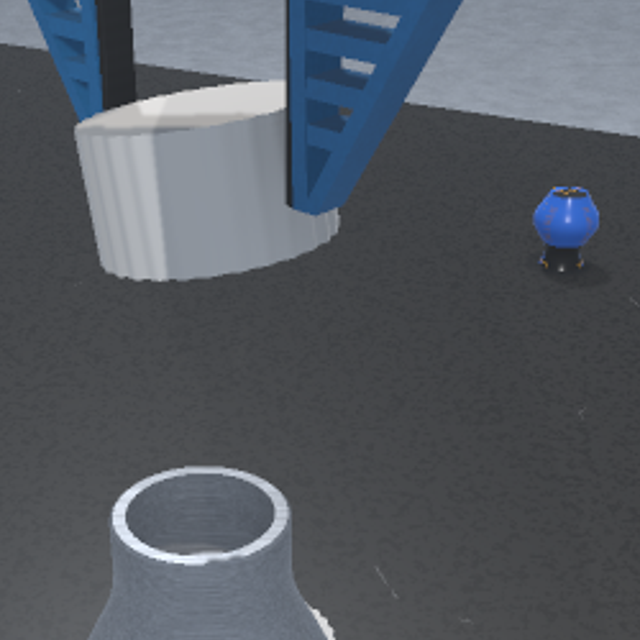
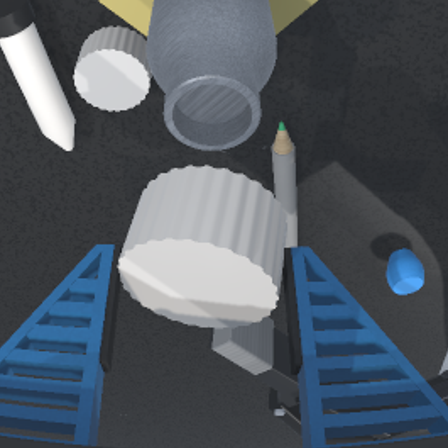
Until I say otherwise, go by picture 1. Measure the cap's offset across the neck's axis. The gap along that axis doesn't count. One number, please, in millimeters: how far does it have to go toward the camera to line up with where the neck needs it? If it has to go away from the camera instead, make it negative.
+4.2 mm

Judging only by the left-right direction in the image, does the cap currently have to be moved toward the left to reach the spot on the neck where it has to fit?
Yes

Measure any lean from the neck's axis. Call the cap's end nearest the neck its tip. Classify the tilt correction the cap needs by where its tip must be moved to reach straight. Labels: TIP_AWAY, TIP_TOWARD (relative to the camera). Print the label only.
TIP_AWAY

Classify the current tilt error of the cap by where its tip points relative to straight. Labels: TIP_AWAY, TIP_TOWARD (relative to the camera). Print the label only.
TIP_TOWARD

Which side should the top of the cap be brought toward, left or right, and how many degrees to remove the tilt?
Right, 7°

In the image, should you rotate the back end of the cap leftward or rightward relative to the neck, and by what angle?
Rightward, 7°

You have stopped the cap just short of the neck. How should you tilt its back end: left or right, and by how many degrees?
Right, 7°
